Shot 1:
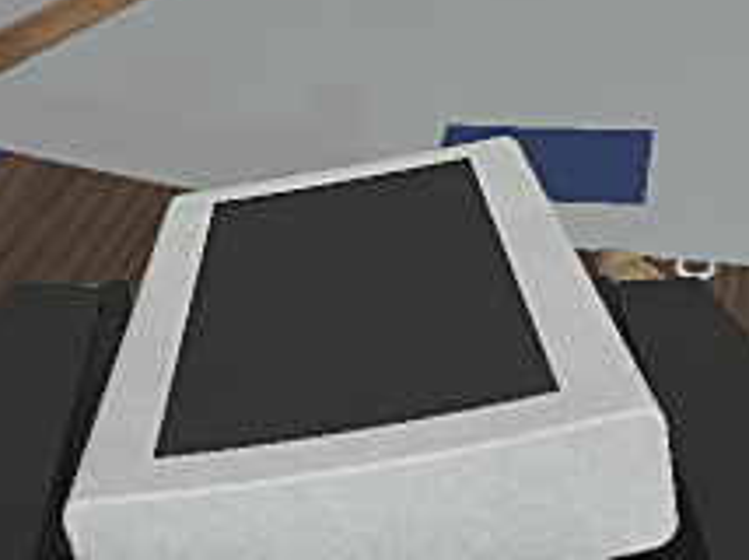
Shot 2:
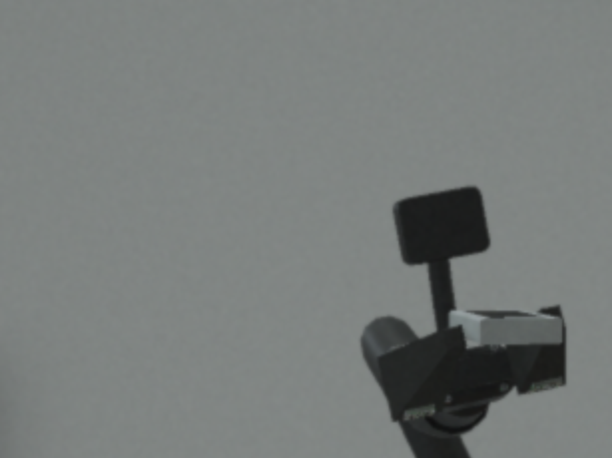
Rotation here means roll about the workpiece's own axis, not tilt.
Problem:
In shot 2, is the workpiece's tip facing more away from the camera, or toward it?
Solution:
toward
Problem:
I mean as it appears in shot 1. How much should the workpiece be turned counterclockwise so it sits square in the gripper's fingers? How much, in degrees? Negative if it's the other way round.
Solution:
-11
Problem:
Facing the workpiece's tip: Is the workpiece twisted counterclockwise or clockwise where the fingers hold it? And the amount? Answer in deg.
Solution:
11° clockwise
